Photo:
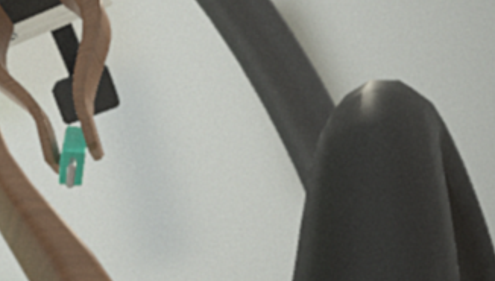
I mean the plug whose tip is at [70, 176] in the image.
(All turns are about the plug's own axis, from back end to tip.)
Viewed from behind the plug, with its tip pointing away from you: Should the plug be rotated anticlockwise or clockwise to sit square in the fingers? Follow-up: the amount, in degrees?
27° clockwise
